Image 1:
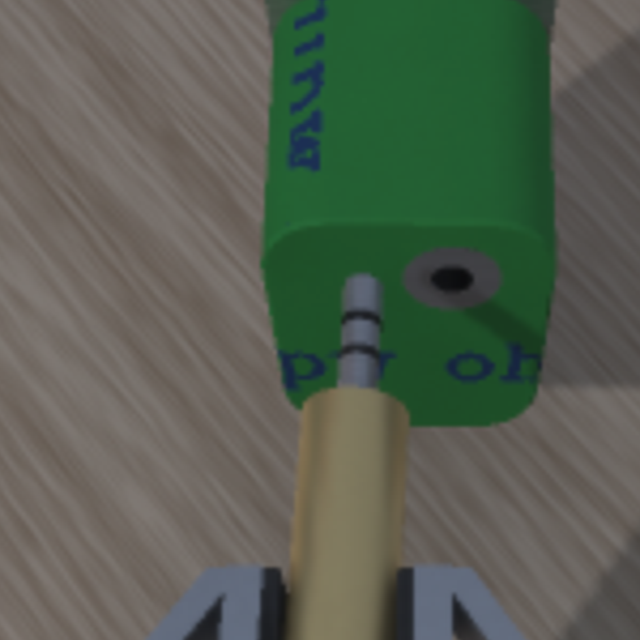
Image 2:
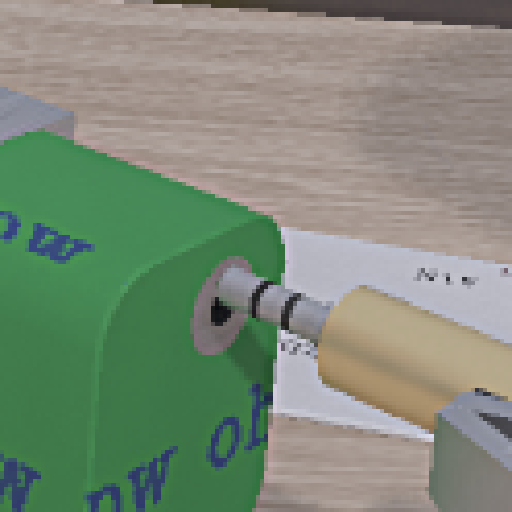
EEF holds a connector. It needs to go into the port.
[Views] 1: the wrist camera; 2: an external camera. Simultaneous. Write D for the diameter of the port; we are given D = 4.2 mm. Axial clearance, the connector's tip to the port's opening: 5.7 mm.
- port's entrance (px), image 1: (452,279)
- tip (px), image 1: (364,281)
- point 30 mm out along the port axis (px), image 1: (453,557)
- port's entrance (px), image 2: (223,305)
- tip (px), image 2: (224,283)
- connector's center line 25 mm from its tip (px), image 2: (454,381)
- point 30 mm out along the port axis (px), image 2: (494,416)
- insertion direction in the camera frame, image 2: [-0.78, -0.24, 0.57]
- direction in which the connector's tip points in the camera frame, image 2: [-0.76, -0.25, 0.60]
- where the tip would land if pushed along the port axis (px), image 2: (175,263)
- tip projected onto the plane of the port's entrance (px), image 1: (365,230)

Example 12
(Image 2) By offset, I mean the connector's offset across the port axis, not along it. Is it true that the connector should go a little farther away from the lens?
Yes

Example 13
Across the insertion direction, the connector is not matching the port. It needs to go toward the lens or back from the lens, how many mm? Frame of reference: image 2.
Back from the lens, 11 mm.

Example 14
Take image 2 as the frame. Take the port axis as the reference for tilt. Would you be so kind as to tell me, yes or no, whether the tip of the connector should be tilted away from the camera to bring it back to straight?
No

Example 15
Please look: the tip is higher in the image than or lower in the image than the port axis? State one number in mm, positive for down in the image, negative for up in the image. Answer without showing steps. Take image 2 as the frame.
-2

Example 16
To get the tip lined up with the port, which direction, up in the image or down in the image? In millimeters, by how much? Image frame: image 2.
down, 2 mm

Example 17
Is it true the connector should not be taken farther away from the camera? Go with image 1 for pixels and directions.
No
